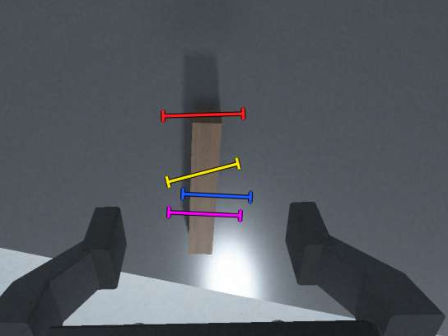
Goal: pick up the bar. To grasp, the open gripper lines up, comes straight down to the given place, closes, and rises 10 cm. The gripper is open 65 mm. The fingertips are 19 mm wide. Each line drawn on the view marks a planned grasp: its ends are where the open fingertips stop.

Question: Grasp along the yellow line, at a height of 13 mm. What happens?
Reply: It's held firmly, and lifts cleanly.
